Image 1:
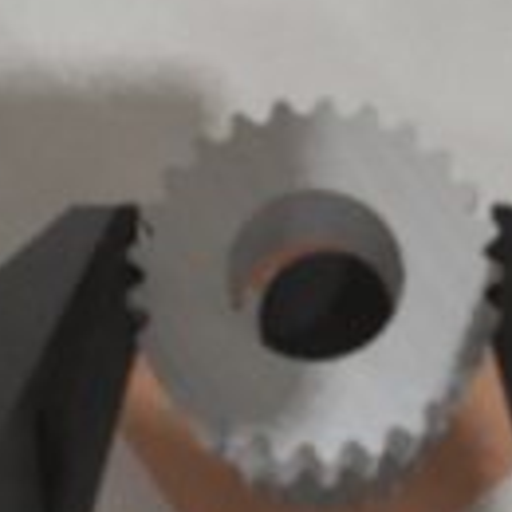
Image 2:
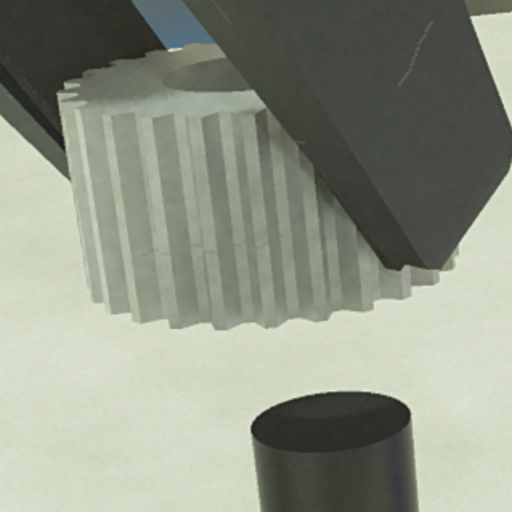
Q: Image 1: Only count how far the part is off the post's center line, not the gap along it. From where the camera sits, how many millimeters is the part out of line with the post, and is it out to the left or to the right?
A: 1 mm, to the left
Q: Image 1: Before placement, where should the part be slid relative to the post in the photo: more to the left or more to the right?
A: It should be slid more to the right.
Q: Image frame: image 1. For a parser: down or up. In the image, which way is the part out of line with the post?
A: down
